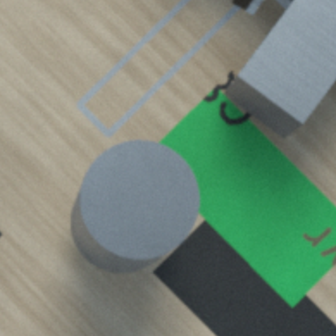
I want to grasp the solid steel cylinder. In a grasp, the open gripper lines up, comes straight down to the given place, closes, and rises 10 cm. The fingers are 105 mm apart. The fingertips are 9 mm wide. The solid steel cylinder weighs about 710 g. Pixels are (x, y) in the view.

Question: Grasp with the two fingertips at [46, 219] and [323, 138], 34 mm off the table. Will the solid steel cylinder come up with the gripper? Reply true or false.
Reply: true
